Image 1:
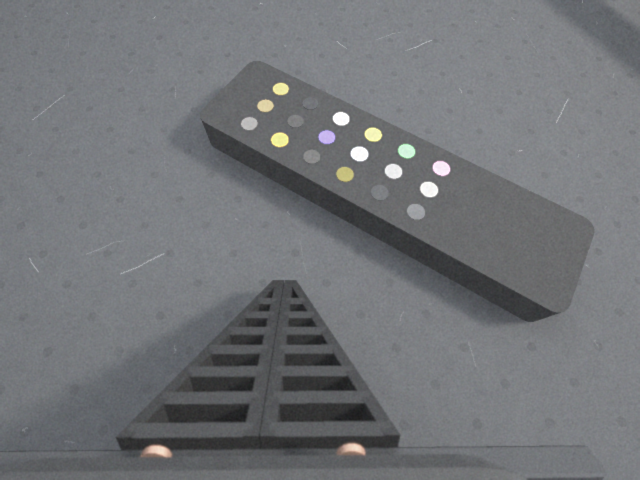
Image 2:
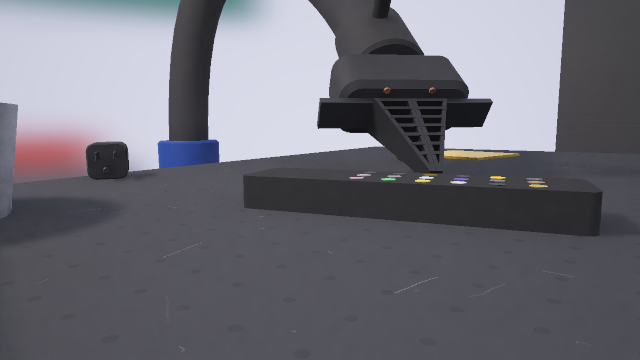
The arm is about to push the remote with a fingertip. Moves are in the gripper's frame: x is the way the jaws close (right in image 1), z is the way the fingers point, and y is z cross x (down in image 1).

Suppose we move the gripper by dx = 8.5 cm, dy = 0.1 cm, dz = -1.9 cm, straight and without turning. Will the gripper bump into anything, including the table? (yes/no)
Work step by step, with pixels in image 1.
Path of the gripper's tip: (284, 289) to (538, 327)
Height above the table: 1.1 cm to 2.1 cm
Nothing is in the way.
Answer: no

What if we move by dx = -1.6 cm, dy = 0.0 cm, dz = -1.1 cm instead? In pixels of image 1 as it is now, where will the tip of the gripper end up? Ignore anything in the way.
(235, 309)

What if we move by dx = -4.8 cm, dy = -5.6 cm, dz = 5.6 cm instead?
(176, 104)
